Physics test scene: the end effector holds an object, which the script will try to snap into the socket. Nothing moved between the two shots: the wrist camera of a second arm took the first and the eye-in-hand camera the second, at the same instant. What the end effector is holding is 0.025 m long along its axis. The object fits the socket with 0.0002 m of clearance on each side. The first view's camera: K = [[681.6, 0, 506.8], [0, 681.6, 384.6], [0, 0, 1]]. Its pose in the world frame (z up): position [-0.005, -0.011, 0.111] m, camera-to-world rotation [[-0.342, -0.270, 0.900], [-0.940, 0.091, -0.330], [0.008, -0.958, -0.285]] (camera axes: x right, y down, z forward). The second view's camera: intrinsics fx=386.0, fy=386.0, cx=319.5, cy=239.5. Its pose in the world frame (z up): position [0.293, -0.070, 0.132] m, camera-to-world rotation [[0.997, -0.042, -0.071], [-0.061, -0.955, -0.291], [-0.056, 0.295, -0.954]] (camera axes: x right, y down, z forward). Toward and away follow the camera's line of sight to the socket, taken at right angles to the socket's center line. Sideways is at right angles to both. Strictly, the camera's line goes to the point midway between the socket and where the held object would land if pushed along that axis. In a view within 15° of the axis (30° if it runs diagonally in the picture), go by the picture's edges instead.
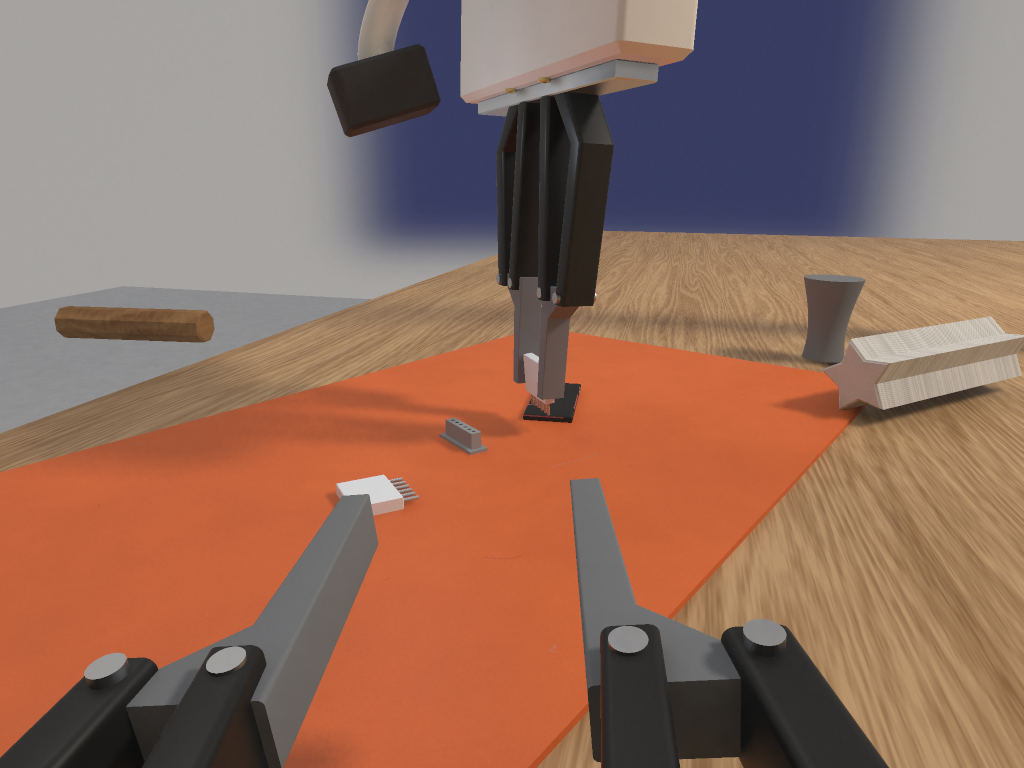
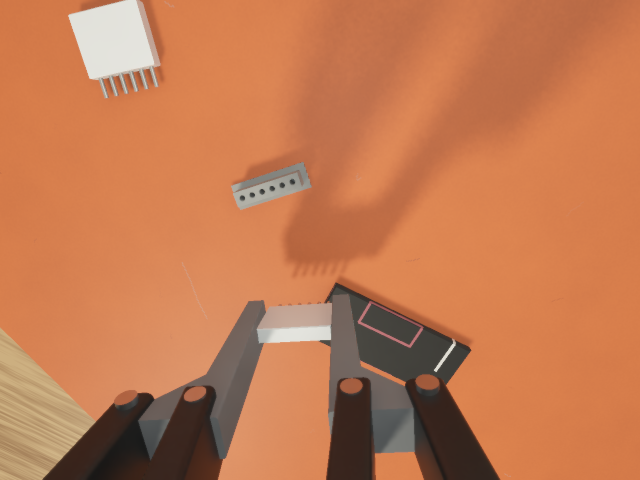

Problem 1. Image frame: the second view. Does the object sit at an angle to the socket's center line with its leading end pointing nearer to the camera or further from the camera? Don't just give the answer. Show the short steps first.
Leading end at [304, 304]
20 mm back along its center line: [296, 327]
If it were straight, that would be at [298, 334]
The difference has a component of 4.7 px nearer to the camera
At about 2.92 px/mm, that's 4.7 / 2.92 = 1.6 mm
Its tail end leans asin(1.6 / 20) = 5° that way, so its leading end points further from the camera
Answer: Further

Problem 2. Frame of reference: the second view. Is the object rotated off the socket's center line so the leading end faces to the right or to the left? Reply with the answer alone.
Right

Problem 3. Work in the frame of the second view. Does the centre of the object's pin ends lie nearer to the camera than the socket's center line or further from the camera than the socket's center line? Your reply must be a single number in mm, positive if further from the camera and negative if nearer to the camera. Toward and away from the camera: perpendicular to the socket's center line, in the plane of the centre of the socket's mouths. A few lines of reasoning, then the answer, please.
The second view: leading end at [304, 304], socket at [267, 190]
The first view: leading end at [540, 408], socket at [462, 425]
Let g be the gap along the axis, d the offset away from the second view's camera, and s the offset to the right in the second view
s ≈ 27.0 mm
In the second view it looks 17.6 mm out along the axis: 0.25 g + 0.88 d - 0.4 s = 17.6
In the first view it looks 7.3 mm out along the axis: 0.94 g - 0.06 d + 0.33 s = 7.3
Solving: g = 0.3 mm, d = 32.2 mm
Answer: 32.2

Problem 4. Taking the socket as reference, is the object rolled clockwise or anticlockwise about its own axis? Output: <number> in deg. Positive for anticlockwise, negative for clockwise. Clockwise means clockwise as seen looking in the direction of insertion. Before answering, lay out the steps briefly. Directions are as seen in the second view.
Across its leading end, its midline runs from [278, 305] to [330, 302]
Matched to the socket, that would run from [280, 310] to [329, 297]
So it's rolled about 12° clockwise
Answer: -12
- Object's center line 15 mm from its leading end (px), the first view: [538, 378]
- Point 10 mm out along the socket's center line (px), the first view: [462, 403]
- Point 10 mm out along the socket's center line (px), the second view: [260, 195]
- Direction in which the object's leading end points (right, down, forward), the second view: [0.08, -0.20, 0.98]
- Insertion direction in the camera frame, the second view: [0.06, -0.29, 0.95]
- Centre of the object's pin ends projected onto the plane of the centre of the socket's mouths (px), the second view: [304, 303]
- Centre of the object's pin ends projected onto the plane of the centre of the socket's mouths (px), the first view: [540, 409]

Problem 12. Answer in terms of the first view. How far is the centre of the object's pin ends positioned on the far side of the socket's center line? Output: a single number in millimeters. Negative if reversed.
22.6

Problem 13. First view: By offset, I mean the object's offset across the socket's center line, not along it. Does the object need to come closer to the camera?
Yes.

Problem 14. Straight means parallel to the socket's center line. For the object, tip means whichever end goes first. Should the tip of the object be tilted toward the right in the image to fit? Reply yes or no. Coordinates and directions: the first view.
no

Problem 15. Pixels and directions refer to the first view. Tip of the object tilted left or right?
Right
